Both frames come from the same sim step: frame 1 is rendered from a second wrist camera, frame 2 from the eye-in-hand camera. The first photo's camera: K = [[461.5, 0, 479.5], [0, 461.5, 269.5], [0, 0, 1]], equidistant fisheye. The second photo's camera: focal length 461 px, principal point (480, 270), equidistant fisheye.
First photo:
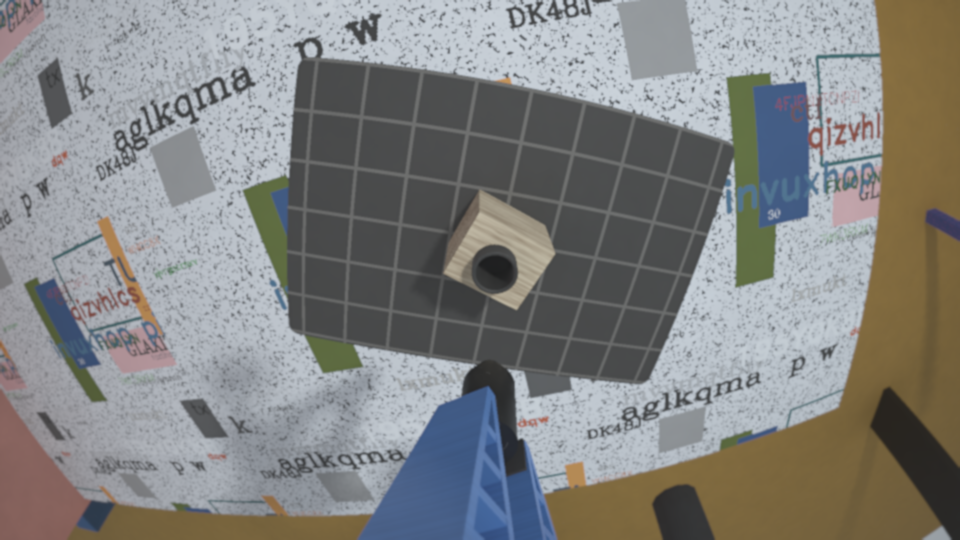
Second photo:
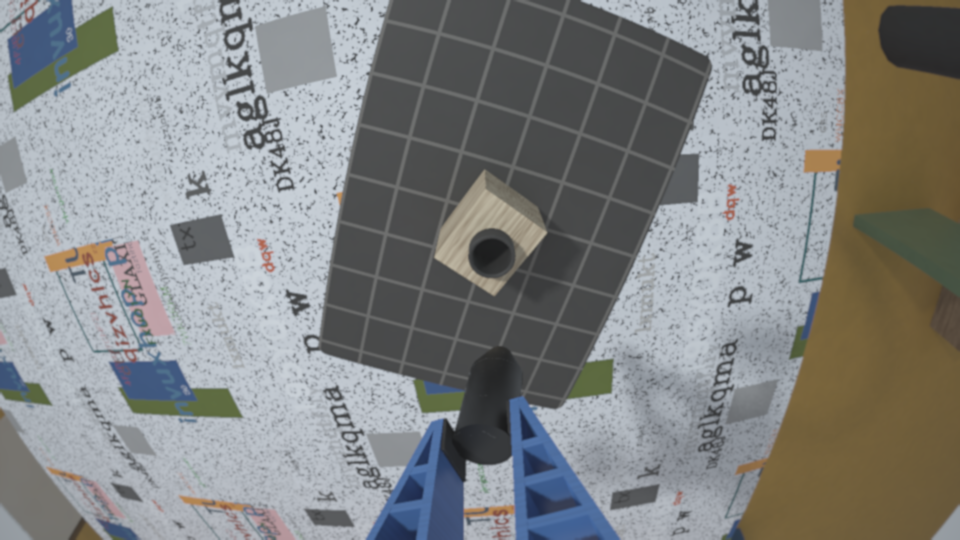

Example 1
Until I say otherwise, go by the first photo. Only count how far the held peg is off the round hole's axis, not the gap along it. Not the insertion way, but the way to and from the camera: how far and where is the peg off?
2 mm too far from the camera

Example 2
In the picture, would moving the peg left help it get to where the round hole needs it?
No

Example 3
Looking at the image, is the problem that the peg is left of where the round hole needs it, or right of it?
It's left of it.

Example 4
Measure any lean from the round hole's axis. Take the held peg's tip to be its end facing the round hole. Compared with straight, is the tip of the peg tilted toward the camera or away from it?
The tip is tilted 8° away from the camera.
